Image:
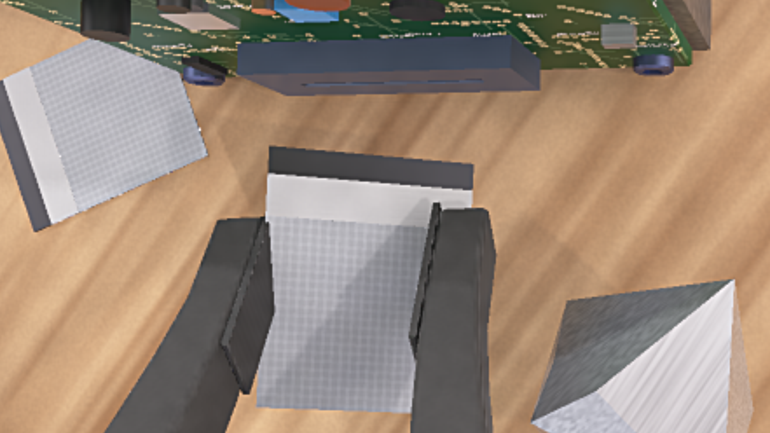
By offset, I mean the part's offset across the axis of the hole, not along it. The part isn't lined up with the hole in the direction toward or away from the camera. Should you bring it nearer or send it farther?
Farther

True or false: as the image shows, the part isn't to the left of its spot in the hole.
False

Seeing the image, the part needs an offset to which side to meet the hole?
The right

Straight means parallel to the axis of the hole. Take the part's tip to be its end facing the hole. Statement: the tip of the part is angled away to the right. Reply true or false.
true

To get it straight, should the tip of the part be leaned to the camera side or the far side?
Lean it 3° to the far side.

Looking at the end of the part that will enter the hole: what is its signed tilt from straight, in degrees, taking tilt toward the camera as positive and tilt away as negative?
3°
